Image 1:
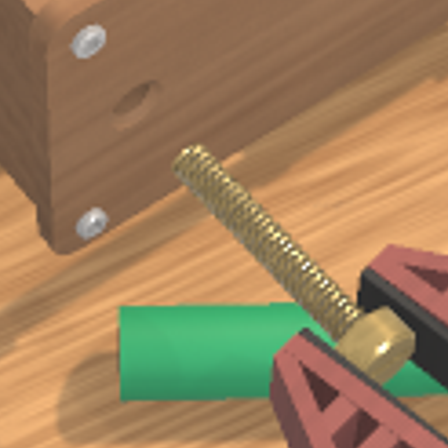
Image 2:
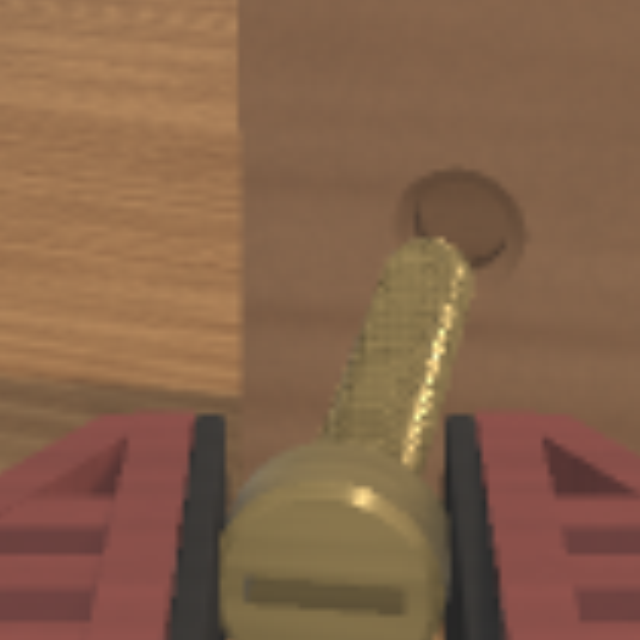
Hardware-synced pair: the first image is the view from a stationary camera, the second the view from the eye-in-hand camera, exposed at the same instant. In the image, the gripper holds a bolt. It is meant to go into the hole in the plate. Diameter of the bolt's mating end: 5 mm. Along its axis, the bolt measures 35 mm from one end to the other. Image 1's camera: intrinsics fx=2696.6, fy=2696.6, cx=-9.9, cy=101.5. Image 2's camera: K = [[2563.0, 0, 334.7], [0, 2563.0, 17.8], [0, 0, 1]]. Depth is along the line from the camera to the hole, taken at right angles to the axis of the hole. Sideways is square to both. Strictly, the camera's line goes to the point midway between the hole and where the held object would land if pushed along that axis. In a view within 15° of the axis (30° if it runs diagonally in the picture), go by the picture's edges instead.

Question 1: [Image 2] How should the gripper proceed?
Shift the bolt 1 mm to the right and 1 mm further from the camera. Then push it straight in.
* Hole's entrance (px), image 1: x=136, y=104
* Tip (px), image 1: x=186, y=157
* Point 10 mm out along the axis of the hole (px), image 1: x=187, y=160
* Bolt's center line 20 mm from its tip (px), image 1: x=297, y=272
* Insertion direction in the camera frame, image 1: [-0.57, -0.66, 0.49]
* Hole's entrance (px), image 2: x=458, y=233
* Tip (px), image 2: x=428, y=279
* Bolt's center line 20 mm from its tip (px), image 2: x=377, y=436
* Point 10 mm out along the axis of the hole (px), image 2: x=432, y=296
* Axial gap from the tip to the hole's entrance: 10 mm
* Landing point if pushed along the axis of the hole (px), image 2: x=455, y=216
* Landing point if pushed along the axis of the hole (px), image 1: x=135, y=100
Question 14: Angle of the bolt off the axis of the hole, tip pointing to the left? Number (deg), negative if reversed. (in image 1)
1.7
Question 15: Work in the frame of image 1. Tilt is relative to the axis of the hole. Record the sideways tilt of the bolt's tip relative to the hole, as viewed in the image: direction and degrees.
Left, 1.7°
